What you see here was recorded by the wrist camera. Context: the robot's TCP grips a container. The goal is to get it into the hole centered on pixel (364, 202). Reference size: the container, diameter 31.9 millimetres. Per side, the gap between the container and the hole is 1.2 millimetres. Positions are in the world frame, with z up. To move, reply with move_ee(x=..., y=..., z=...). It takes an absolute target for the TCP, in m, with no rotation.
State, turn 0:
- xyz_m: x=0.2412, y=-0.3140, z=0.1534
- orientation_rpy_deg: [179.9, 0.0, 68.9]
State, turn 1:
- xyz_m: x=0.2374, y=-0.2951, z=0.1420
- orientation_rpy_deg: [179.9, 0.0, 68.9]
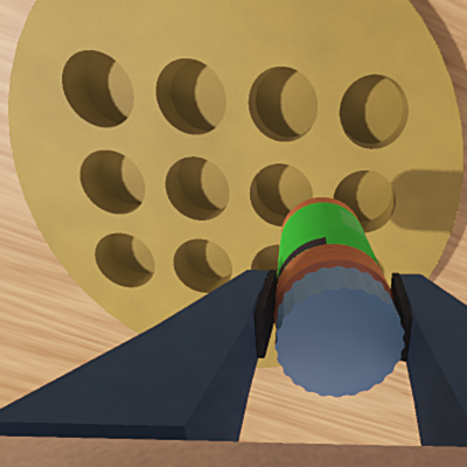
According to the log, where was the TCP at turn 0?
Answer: x=0.2412, y=-0.3140, z=0.1534
